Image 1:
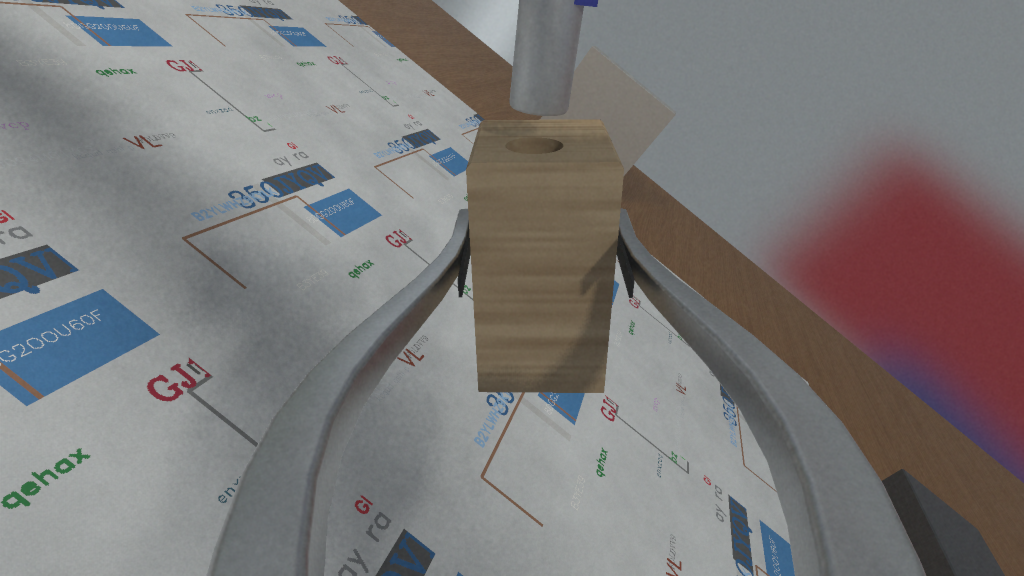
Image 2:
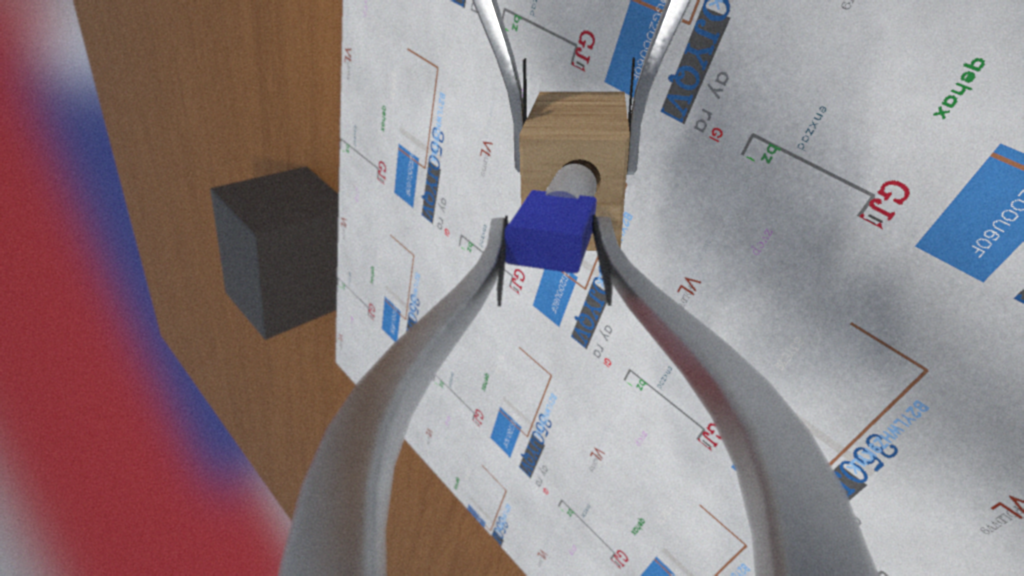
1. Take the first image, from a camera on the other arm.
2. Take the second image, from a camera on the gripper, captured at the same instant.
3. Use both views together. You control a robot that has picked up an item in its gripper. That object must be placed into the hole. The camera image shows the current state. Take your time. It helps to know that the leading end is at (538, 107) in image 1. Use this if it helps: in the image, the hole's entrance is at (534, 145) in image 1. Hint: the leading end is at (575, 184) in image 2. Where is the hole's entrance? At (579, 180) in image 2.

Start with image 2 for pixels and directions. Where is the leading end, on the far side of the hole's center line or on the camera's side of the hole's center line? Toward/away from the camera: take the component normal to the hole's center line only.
camera's side

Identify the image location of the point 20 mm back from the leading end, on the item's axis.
(563, 207)

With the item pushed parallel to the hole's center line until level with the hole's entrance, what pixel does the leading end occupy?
(576, 174)

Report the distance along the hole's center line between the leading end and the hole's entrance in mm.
9.3 mm

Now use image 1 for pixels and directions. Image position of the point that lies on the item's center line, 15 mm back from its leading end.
(547, 38)

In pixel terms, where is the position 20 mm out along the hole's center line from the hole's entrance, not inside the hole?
(534, 57)

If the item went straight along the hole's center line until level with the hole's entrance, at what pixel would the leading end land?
(538, 147)

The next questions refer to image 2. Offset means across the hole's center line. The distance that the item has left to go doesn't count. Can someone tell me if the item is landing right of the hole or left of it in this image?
It's landing left of it.

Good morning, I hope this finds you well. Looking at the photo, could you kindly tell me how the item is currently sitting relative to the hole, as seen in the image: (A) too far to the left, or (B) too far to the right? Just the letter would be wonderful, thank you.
A
